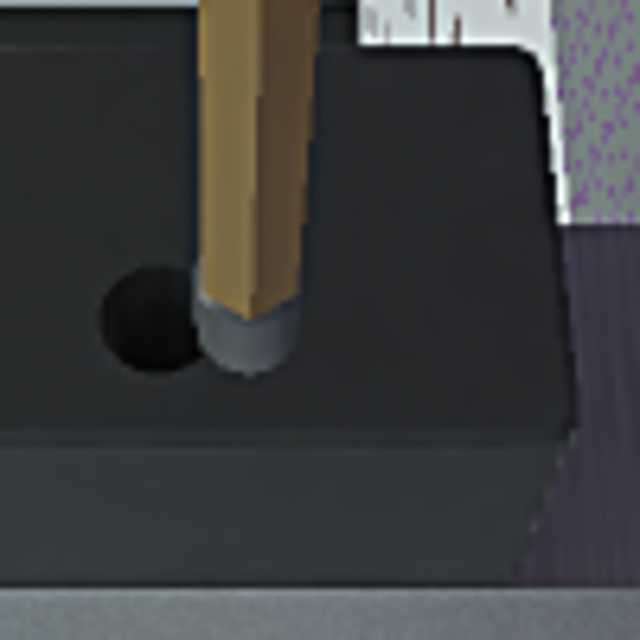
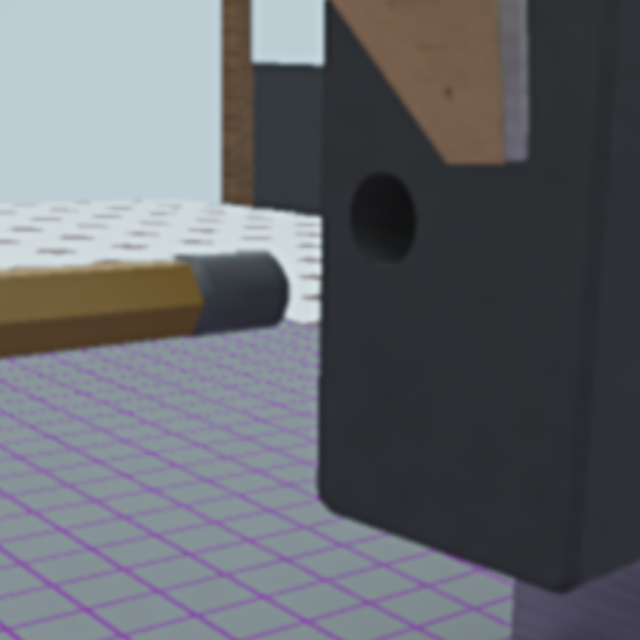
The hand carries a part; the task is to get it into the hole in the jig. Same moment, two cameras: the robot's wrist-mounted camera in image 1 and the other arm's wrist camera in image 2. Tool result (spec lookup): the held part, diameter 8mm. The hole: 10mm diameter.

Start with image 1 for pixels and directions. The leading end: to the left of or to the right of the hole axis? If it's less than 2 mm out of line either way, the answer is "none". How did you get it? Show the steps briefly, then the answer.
Leading end at (247, 330), hole at (158, 318)
Gap along the axis ≈ 10.1 mm
Pushed straight in, it lands at (246, 378)
Its miss has a component of 86.8 px to the right
Scale that way ≈ 11.94 px/mm
Offset = 86.8 / 11.94 = 7.3 mm
So: right
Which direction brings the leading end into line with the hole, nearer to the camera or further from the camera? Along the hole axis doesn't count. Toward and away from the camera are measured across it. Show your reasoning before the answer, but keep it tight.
Image 1: leading end at (247, 330), hole at (158, 318)
Image 2: leading end at (272, 289), hole at (382, 219)
Let g be the gap along the axis, d the offset away from image 1's camera, and s the offset to the right in image 1
s ≈ 7.3 mm
In image 1 it looks -1.3 mm out along the axis: 0.4 g + 0.92 d - 0.05 s = -1.3
In image 2 it looks 11.6 mm out along the axis: 0.72 g - 0.69 d + 0.08 s = 11.6
Solving: g = 10.1 mm, d = -5.4 mm
So: further
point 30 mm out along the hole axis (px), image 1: (148, 150)
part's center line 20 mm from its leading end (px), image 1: (251, 216)
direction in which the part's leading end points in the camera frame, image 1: [0.01, 0.56, 0.83]
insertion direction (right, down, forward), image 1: [0.01, 0.56, 0.83]
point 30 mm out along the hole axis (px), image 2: (127, 229)
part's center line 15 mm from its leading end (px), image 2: (143, 300)
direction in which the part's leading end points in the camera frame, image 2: [0.62, -0.15, 0.77]
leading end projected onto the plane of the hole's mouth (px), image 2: (345, 282)
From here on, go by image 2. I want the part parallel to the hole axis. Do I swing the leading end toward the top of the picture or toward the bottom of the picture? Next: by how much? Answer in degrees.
0°
